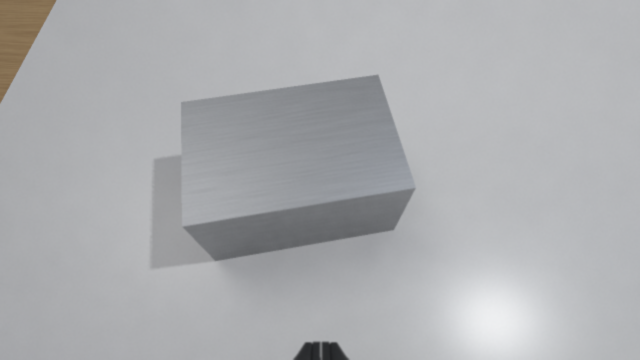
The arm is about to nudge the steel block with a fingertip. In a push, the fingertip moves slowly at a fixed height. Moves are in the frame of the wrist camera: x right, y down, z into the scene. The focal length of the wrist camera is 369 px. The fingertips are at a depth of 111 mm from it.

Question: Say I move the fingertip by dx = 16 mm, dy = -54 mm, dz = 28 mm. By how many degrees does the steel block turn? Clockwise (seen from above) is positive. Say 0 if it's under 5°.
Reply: -19

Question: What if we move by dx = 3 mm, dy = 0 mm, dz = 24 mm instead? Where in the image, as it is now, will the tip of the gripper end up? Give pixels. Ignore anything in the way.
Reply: (330, 325)

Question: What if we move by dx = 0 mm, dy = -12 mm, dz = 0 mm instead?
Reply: (321, 318)

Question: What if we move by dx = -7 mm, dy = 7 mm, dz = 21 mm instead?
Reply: (301, 347)
